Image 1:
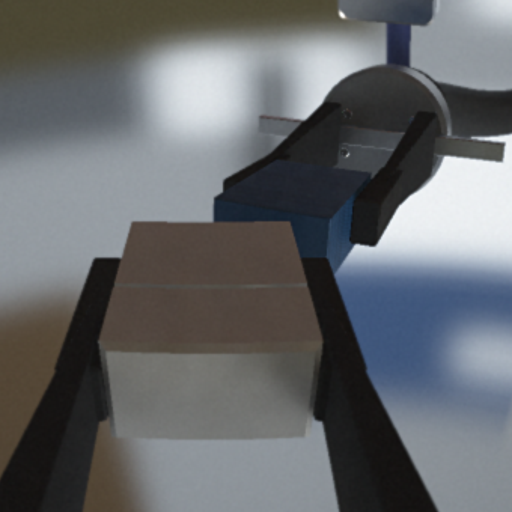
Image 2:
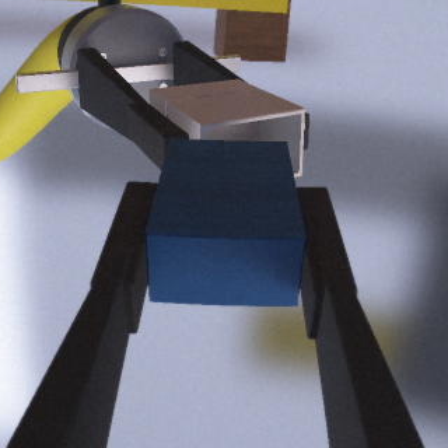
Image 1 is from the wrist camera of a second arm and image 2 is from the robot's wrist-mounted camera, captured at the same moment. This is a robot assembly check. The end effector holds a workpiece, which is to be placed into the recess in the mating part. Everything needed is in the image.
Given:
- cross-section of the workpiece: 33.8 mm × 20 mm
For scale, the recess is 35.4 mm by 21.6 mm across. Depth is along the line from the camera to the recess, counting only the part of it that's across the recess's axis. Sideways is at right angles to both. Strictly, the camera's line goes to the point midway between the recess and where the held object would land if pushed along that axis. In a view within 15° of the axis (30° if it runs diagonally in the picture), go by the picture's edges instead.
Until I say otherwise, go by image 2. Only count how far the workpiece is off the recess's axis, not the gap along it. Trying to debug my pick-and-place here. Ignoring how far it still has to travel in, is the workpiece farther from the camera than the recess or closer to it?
Closer

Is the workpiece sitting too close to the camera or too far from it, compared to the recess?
Too close

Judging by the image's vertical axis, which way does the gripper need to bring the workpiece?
Up

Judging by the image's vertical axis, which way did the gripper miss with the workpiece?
Down

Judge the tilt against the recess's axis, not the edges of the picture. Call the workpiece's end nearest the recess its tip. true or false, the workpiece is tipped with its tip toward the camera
false

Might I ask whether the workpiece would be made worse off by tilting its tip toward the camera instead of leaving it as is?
No

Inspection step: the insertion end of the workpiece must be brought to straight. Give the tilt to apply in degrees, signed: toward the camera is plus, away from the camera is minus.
19°

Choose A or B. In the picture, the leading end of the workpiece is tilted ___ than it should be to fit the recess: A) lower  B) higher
B

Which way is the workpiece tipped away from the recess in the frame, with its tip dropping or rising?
rising
